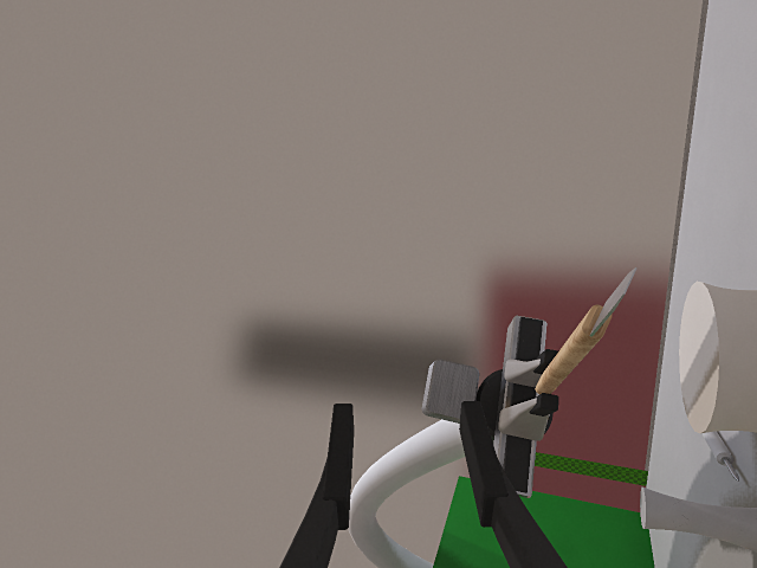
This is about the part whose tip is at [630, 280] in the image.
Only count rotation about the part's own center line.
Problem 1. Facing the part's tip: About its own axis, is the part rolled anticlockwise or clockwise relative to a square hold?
clockwise
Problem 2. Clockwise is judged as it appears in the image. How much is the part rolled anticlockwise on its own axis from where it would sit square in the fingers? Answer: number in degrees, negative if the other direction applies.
-21
